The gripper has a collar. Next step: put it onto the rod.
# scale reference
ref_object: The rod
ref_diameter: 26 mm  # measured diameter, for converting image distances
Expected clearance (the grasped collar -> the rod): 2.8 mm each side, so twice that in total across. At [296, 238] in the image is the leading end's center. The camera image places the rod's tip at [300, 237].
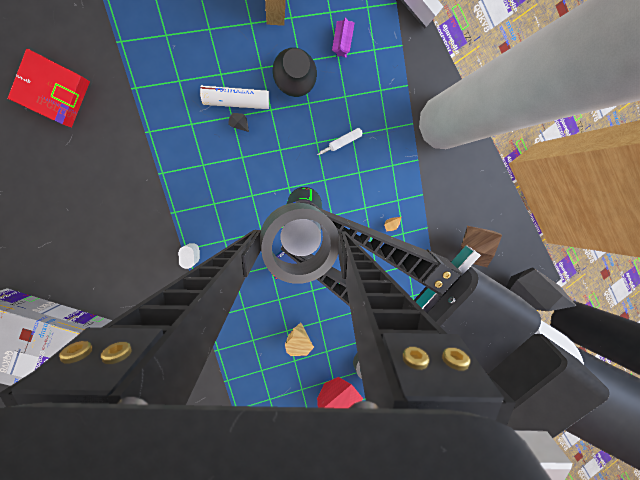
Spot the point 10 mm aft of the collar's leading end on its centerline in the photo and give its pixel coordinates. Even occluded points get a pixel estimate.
[300, 244]
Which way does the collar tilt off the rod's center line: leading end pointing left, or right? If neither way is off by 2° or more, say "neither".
left
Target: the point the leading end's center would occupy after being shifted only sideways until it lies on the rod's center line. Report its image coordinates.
[299, 246]
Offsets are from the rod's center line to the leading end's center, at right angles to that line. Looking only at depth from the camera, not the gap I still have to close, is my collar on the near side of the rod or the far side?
It's on the near side.
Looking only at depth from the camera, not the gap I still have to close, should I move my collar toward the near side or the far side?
Toward the far side.
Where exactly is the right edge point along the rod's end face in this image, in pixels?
[320, 240]
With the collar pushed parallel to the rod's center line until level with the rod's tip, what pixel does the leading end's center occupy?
[297, 230]
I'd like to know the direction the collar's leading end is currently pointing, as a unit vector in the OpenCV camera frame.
[-0.26, -0.33, 0.91]
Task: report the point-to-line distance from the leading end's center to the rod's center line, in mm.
6 mm
